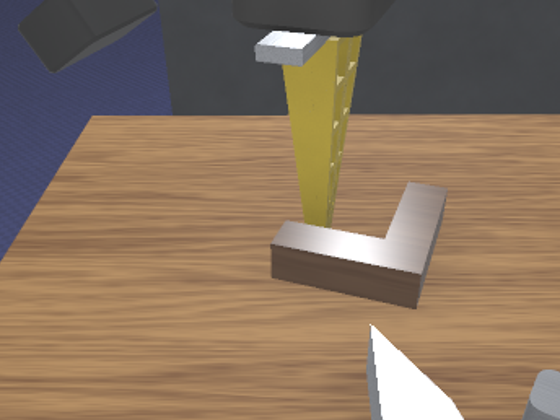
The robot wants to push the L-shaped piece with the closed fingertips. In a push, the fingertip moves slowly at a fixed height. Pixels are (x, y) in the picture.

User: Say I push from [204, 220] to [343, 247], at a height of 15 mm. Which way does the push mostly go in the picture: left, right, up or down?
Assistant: right

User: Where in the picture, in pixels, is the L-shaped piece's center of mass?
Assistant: [380, 247]

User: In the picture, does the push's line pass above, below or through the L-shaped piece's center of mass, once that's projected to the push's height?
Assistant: Below it

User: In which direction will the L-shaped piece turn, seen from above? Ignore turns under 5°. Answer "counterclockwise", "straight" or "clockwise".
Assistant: counterclockwise
